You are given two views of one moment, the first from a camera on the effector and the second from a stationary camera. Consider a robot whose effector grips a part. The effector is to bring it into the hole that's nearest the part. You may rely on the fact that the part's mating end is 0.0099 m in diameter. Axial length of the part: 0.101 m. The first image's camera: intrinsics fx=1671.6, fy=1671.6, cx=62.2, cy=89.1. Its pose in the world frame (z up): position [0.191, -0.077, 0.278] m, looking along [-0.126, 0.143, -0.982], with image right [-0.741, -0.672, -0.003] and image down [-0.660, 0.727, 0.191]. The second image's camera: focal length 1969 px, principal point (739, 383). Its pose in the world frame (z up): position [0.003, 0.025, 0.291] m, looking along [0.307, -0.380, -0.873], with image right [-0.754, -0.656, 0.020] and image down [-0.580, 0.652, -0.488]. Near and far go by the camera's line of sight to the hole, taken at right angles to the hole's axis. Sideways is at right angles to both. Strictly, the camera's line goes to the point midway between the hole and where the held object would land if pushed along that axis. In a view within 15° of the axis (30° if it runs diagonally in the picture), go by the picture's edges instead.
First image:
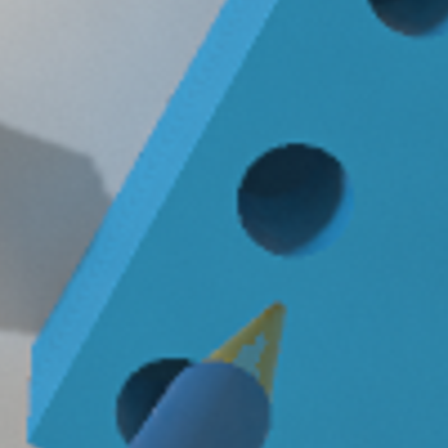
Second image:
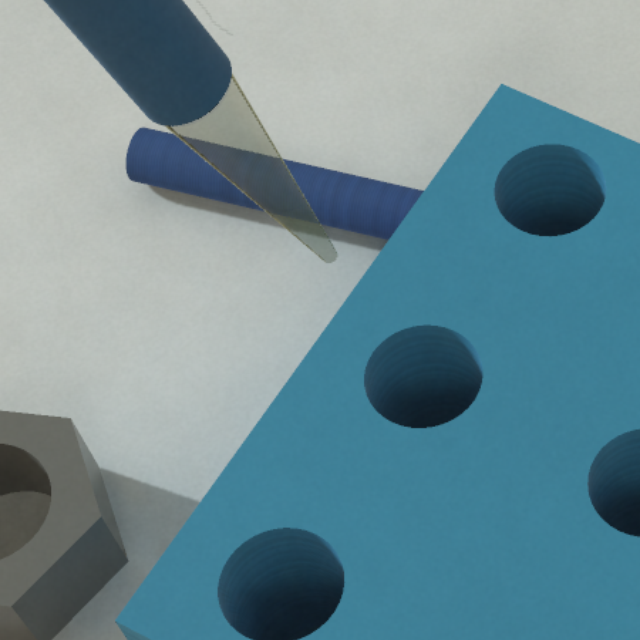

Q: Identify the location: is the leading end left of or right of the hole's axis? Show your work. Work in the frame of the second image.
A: Leading end at (330, 256), hole at (423, 375)
Gap along the axis ≈ 37.7 mm
Pushed straight in, it lands at (372, 399)
Its miss has a component of 55.1 px left
Scale that way ≈ 7.06 px/mm
Offset = 55.1 / 7.06 = 7.8 mm
Answer: Left
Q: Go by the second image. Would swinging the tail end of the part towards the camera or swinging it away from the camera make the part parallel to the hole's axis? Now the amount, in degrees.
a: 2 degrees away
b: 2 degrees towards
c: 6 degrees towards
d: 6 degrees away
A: c
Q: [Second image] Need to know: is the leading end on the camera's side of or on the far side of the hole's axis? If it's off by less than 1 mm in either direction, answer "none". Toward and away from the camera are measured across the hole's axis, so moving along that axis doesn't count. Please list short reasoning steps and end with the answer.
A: The second image: leading end at (330, 256), hole at (423, 375)
The first image: leading end at (278, 309), hole at (295, 200)
Let g be the gap along the axis, d the offset away from the second image's camera, and s the offset to the right in the second image
s ≈ -7.8 mm
In the second image it looks 17.4 mm out along the axis: 0.51 g + 0.86 d + 0.02 s = 17.4
In the first image it looks 10.9 mm out along the axis: 0.29 g - 0.94 d + 0.19 s = 10.9
Solving: g = 37.3 mm, d = -1.7 mm
Answer: Camera's side
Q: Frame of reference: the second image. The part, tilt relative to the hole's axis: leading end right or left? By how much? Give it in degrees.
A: Right, 16 degrees
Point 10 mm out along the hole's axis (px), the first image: (304, 219)
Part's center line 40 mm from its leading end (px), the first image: (210, 426)
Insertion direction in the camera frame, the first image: [0.00, -0.19, 0.98]
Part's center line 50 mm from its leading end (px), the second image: (119, 5)
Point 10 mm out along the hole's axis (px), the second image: (414, 340)
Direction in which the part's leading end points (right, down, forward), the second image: [0.27, 0.47, 0.84]
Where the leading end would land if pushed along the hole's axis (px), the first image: (246, 226)
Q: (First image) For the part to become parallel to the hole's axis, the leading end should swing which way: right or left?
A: Left
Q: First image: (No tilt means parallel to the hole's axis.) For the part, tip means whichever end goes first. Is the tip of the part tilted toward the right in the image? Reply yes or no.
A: yes
